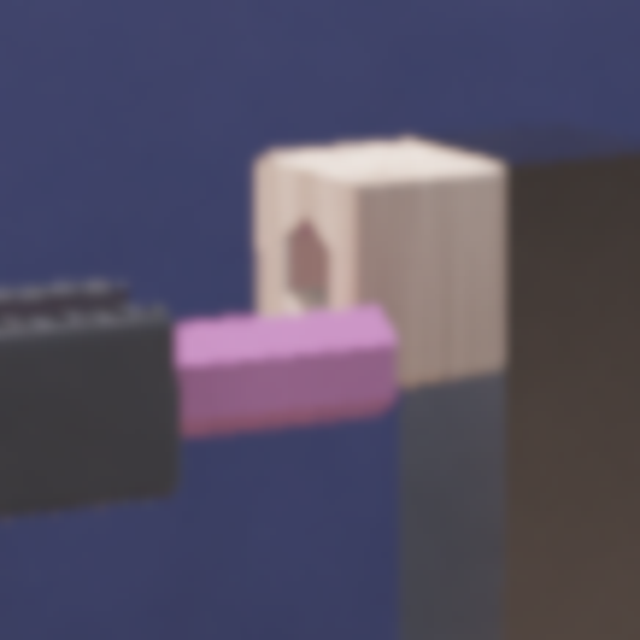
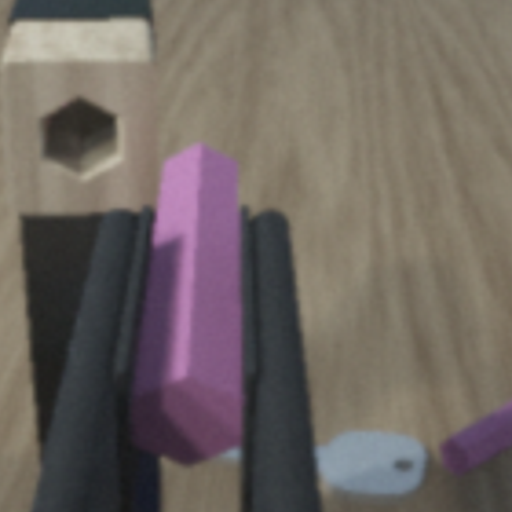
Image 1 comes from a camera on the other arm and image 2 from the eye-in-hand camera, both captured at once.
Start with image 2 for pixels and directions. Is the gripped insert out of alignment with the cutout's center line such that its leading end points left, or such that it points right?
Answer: right
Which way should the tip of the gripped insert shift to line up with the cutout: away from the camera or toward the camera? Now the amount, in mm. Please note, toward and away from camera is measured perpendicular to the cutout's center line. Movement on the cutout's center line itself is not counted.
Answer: toward, 5.9 mm
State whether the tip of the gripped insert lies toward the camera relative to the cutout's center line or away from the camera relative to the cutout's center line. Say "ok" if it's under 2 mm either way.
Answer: away
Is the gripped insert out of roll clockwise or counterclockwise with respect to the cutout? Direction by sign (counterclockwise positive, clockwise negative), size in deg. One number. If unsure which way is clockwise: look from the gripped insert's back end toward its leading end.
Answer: 0
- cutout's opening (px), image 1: [306, 272]
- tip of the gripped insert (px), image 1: [377, 360]
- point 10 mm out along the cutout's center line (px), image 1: [204, 284]
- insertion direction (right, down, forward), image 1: [0.86, -0.11, 0.50]
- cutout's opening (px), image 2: [80, 139]
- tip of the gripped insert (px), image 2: [201, 180]
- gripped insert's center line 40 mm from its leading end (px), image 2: [188, 400]
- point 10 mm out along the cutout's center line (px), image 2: [78, 177]
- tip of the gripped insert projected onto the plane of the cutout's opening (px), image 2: [200, 178]
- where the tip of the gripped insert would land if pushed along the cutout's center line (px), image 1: [383, 359]
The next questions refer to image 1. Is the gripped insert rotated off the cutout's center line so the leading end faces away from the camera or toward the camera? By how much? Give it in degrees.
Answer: toward, 6 deg
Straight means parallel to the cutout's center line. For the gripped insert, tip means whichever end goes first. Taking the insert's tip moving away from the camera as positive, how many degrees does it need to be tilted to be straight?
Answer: 6°
